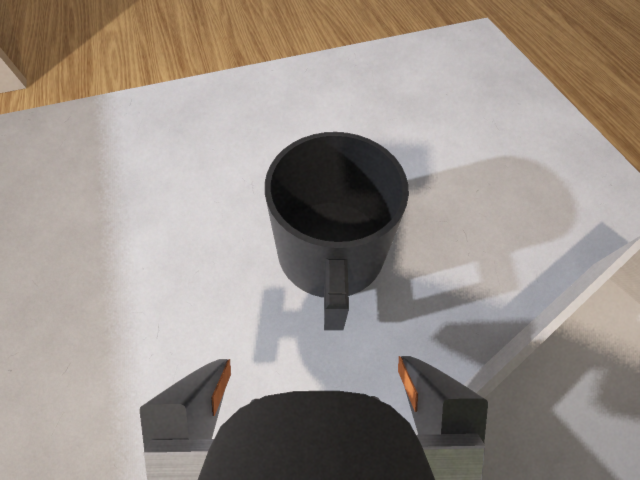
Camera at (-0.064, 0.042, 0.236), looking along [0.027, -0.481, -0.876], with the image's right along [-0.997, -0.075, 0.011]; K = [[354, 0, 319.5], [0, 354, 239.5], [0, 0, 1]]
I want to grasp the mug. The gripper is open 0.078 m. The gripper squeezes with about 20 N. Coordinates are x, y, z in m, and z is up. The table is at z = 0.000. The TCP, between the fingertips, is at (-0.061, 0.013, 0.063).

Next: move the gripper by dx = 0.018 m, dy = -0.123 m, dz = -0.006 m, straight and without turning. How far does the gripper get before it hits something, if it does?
About 0.060 m
